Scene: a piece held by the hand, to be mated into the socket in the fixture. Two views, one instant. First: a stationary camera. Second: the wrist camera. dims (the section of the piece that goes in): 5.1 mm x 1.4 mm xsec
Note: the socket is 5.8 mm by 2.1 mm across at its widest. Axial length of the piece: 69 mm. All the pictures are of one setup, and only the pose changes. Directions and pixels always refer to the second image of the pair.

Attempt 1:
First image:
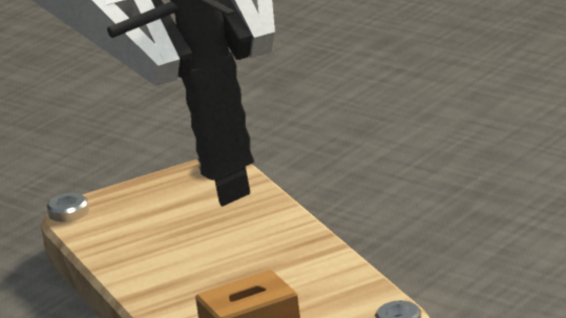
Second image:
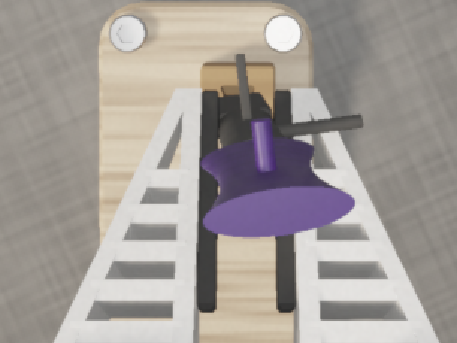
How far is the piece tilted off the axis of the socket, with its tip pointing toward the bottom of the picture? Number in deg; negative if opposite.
0.2
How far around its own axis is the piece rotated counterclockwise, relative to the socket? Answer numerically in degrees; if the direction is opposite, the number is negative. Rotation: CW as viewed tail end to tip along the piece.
6.9
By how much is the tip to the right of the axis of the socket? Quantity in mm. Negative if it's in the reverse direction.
0.0
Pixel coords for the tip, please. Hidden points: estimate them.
(236, 103)
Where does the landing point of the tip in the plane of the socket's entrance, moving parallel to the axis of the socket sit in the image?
(237, 92)
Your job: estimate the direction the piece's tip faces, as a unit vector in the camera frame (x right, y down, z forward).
[-0.06, -0.03, 1.00]
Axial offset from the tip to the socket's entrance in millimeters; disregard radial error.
15.5 mm

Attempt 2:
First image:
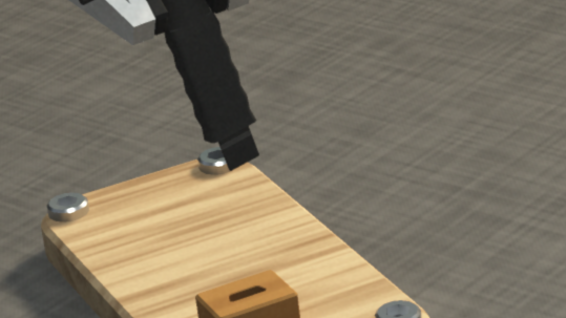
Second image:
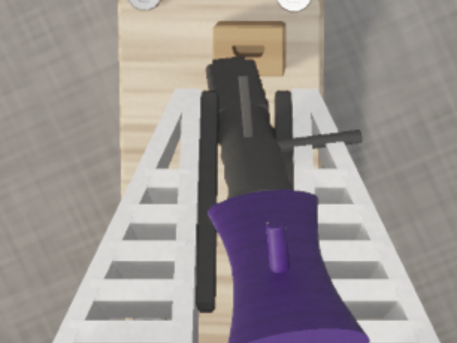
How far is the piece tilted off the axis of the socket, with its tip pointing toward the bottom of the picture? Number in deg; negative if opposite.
-10.1
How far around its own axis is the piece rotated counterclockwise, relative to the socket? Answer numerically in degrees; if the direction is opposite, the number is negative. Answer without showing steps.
5.1
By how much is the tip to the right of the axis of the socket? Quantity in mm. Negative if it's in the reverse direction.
-1.5
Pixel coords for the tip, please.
(228, 61)
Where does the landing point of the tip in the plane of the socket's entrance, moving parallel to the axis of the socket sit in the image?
(240, 41)
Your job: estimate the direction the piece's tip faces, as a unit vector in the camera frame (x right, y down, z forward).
[-0.10, -0.29, 0.95]
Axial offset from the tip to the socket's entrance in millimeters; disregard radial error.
21.5 mm

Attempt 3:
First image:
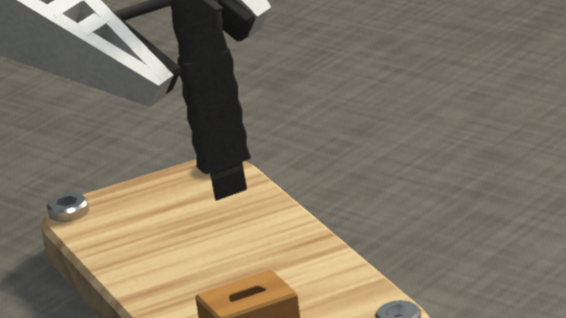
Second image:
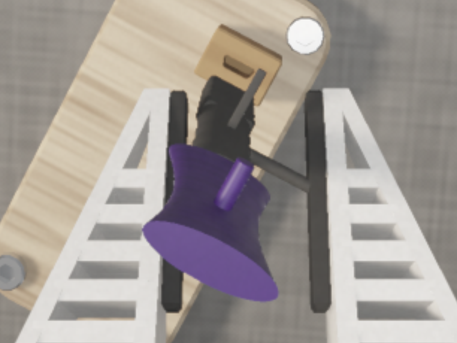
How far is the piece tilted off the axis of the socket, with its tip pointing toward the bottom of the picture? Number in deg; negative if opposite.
-1.4
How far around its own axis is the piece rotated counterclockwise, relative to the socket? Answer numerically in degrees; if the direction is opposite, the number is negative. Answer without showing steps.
-0.7
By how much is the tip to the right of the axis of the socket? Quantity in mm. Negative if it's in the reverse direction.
-0.6
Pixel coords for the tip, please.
(228, 89)
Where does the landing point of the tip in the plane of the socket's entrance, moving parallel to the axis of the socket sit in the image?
(234, 74)
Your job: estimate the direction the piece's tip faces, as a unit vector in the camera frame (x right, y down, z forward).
[0.00, -0.11, 0.99]
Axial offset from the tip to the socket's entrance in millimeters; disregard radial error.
15.8 mm

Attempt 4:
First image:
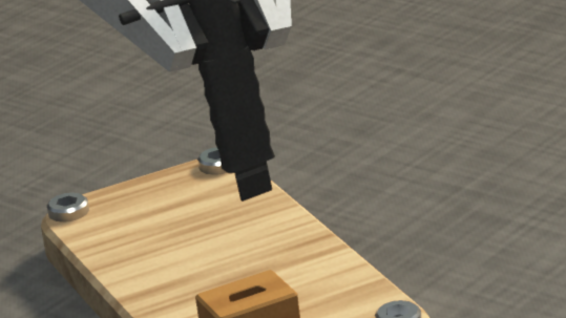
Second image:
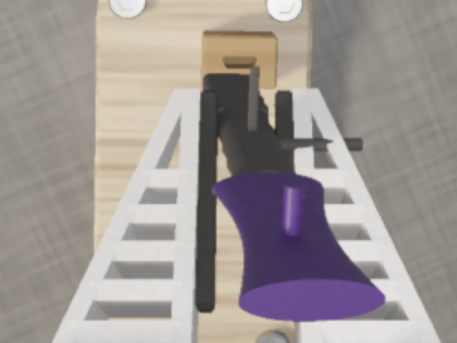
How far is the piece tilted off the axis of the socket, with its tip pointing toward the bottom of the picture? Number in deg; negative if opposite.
-4.5
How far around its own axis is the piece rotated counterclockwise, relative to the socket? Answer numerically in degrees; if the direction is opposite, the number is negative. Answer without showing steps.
-0.1
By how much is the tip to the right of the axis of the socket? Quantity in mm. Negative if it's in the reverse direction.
-3.4
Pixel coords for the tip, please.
(224, 77)
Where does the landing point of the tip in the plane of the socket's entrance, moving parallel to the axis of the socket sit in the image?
(220, 61)
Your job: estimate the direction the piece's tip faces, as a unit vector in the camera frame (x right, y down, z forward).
[-0.12, -0.19, 0.97]
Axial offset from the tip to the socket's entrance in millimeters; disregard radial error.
15.2 mm
